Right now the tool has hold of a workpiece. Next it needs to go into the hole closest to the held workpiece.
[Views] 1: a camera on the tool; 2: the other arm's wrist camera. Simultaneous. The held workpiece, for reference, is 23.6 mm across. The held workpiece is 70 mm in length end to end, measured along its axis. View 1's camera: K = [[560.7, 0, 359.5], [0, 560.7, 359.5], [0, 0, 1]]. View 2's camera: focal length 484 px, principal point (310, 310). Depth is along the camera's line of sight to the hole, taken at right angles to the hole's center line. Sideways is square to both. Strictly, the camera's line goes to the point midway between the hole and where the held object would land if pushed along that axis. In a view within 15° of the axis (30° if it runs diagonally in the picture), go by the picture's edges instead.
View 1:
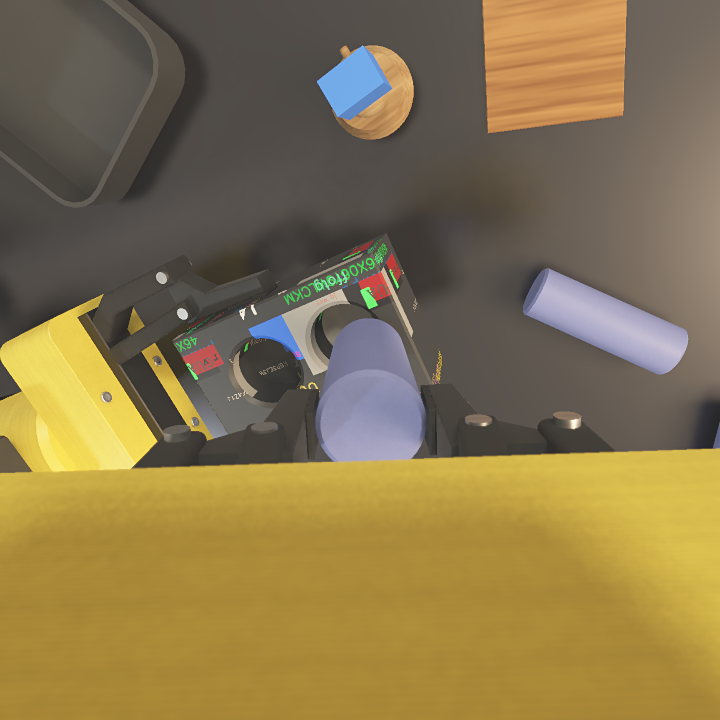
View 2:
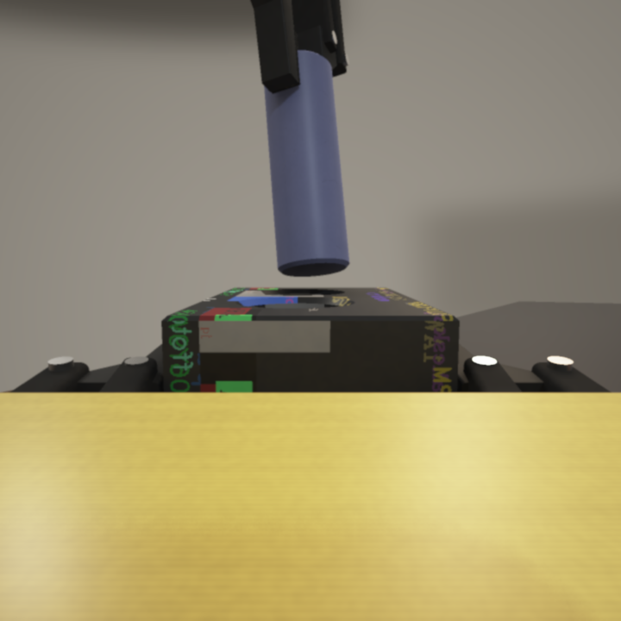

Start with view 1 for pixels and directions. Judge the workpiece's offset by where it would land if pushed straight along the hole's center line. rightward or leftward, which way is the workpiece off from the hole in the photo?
rightward

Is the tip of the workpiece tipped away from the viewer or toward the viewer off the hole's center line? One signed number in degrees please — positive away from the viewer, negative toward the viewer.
13

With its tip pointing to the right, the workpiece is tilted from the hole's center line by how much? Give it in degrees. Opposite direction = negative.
-5
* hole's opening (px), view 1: (345, 341)
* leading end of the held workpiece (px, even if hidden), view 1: (368, 352)
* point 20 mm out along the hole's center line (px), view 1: (332, 364)
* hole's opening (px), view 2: (298, 292)
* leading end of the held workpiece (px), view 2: (313, 270)
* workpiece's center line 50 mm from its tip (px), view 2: (301, 125)
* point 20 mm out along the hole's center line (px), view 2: (298, 227)
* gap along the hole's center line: 6.5 mm
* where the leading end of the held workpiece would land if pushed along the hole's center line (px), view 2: (313, 290)
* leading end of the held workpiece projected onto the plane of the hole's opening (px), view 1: (371, 345)

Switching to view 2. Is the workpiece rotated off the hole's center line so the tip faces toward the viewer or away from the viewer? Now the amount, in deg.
toward, 13°

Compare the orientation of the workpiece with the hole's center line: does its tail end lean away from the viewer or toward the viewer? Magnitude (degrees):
away, 13°
